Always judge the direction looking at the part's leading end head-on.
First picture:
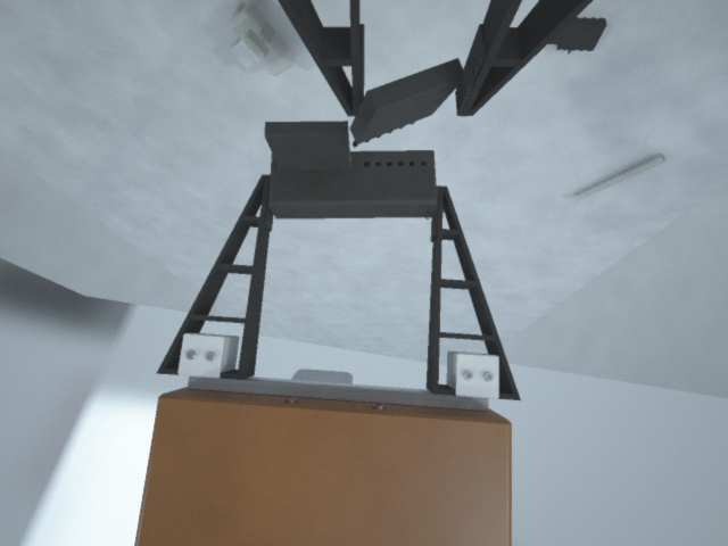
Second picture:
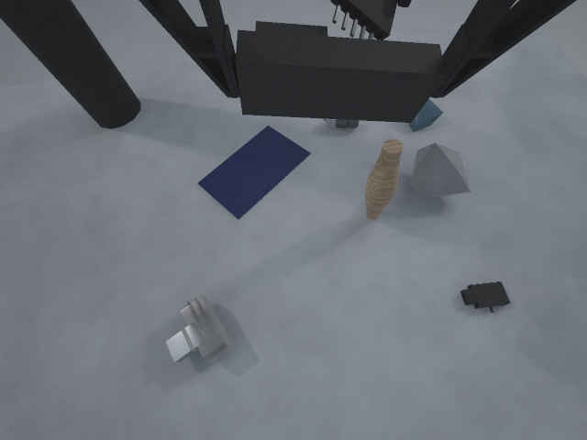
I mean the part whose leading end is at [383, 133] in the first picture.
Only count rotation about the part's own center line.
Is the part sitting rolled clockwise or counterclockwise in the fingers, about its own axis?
Clockwise
